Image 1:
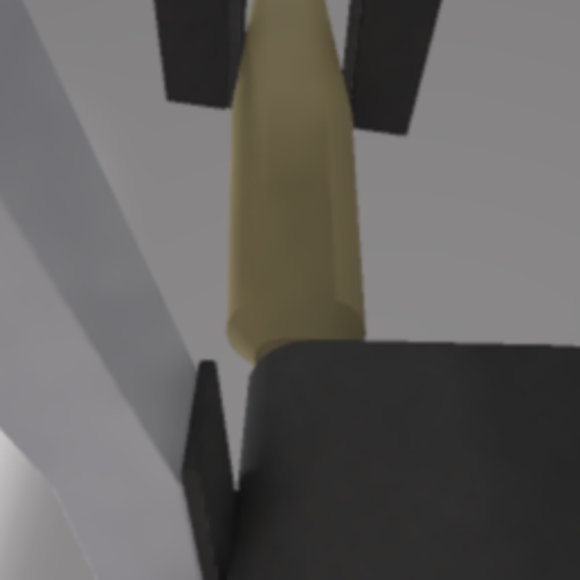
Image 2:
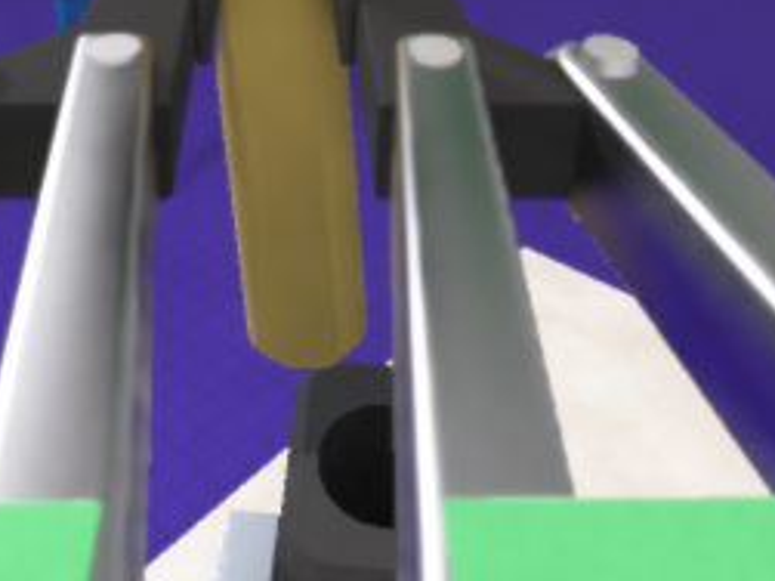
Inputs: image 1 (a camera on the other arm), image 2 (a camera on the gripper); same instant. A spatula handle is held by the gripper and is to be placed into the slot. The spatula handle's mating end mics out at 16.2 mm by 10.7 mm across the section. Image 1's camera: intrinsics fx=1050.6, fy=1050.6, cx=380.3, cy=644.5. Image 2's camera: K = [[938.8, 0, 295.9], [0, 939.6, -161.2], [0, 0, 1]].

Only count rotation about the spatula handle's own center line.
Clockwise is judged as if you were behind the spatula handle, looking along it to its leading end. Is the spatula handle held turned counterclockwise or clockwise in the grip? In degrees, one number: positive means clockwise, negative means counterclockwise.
4
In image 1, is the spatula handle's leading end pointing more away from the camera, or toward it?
Toward
